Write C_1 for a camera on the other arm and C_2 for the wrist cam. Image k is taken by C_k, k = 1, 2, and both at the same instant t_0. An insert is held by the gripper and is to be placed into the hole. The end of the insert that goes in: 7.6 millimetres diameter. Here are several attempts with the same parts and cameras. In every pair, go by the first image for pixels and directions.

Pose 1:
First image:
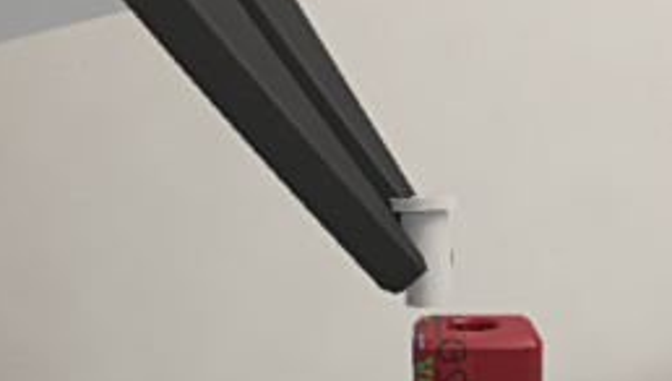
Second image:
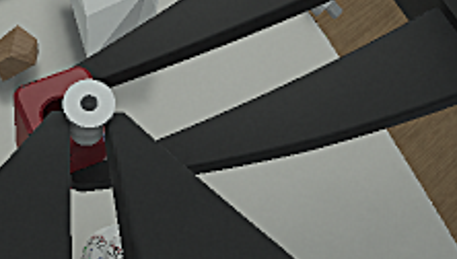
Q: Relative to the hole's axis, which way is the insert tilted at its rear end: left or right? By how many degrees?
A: Left, 3°
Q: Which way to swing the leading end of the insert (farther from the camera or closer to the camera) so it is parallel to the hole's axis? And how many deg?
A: Farther, 4°

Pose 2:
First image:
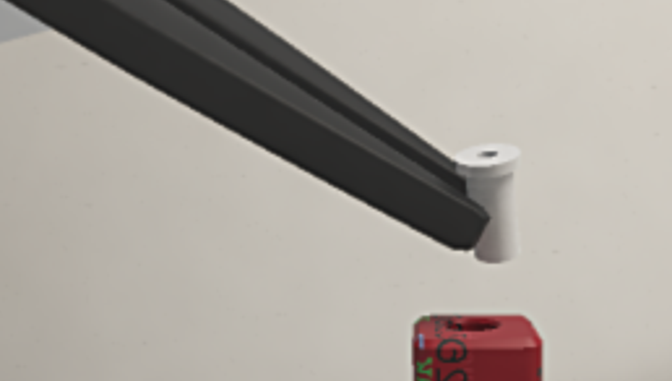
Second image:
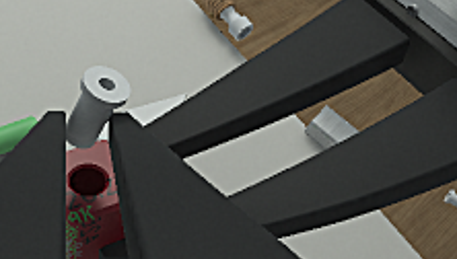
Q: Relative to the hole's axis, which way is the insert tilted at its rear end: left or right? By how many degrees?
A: Left, 6°
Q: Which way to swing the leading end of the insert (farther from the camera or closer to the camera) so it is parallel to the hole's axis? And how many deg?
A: Closer, 17°

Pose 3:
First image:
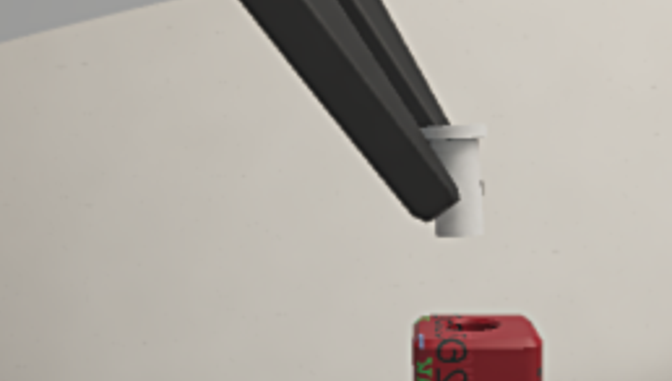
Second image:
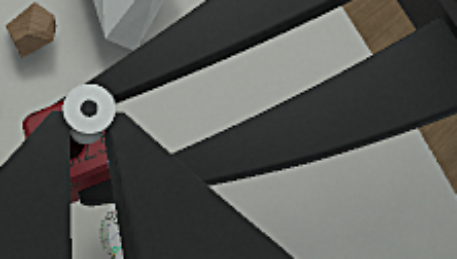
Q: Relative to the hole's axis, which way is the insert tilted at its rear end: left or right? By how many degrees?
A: Left, 3°
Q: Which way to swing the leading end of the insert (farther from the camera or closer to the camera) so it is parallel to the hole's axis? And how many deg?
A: Farther, 1°

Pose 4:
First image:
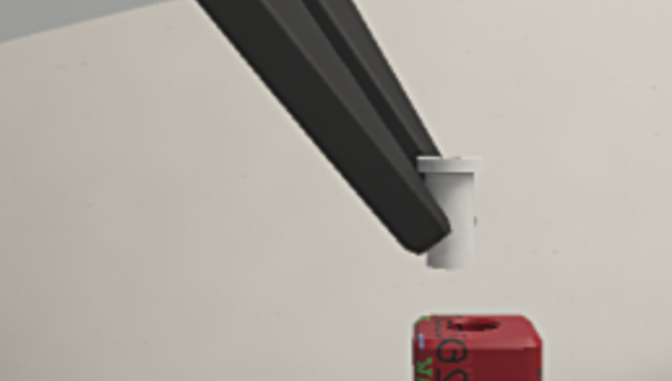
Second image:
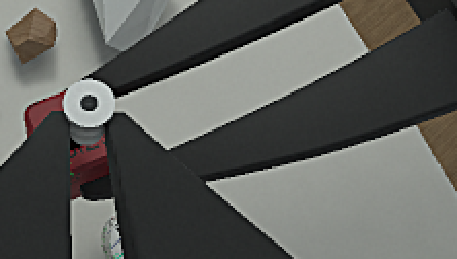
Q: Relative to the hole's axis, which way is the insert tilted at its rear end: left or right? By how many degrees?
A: 0°
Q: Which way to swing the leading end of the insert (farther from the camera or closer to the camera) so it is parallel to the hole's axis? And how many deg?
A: 0°

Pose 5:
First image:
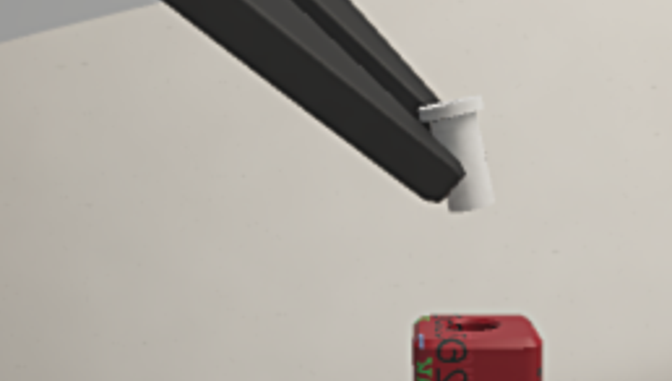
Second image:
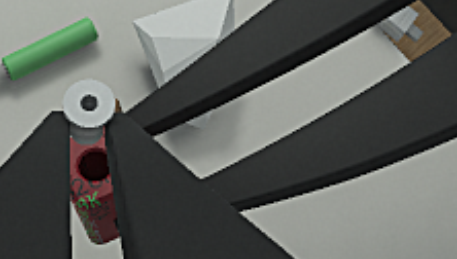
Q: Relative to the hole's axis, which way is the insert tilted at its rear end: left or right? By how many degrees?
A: Left, 12°
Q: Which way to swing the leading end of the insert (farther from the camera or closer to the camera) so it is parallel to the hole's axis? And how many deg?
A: Closer, 5°
